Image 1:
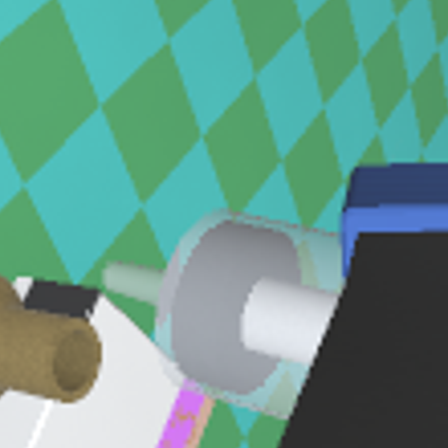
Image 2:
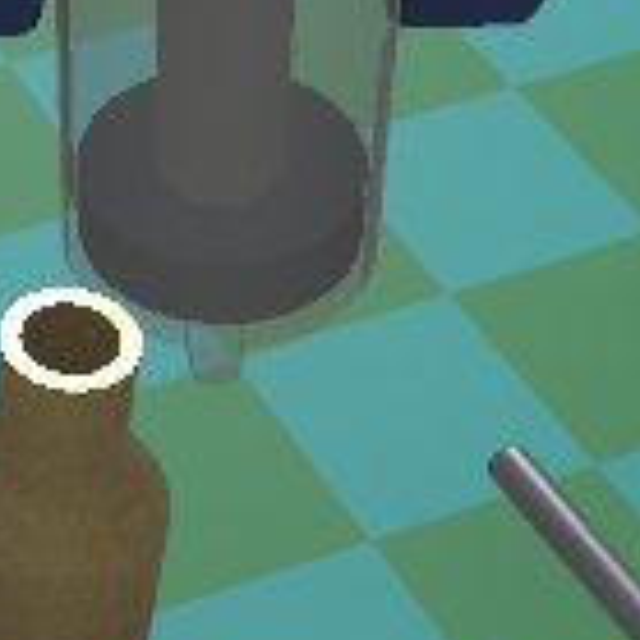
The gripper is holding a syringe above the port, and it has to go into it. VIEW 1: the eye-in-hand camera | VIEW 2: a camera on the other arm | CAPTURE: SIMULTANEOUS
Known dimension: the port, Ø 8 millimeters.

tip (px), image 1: (112, 275)
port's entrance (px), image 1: (74, 361)
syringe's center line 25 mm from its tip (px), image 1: (285, 319)
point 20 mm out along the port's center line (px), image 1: (201, 387)
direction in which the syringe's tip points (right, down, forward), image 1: [-0.92, -0.24, 0.30]
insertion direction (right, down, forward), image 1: [-0.91, -0.16, 0.37]
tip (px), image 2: (214, 367)
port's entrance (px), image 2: (70, 338)
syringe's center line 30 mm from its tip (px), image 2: (223, 74)
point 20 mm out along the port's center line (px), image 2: (95, 148)
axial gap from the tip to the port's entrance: 0.003 m
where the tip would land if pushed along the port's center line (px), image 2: (209, 396)
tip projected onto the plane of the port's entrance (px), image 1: (93, 272)

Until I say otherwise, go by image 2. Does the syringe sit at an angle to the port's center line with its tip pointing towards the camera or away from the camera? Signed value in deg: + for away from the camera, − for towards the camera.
3.0

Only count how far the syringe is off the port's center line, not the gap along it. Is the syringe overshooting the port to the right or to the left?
right

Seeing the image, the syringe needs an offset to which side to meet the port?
The left

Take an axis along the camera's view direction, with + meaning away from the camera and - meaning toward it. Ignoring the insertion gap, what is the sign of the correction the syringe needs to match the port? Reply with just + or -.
+

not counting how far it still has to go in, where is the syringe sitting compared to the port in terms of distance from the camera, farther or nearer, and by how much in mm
nearer, 4 mm

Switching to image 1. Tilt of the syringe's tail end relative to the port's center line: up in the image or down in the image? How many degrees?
down, 4.7°

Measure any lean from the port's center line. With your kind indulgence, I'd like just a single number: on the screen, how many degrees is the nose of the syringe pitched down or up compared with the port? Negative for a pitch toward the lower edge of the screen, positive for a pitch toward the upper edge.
+4.7°
